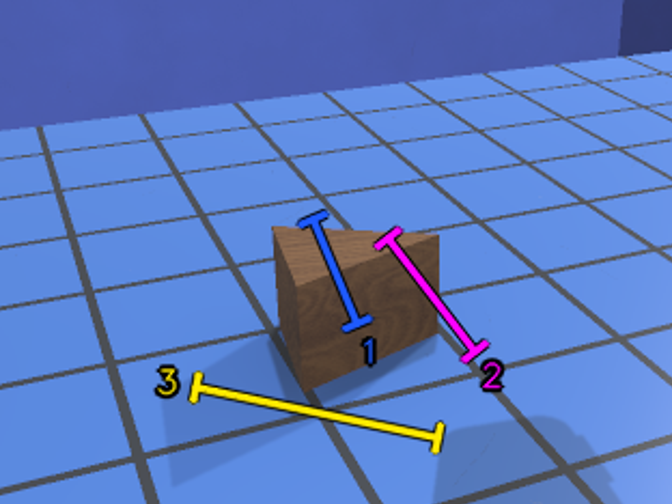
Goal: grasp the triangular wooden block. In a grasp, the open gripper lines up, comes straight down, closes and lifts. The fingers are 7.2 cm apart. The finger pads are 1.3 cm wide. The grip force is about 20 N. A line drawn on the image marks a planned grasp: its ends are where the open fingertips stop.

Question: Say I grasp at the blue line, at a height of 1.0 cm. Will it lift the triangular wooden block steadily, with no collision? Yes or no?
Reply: No
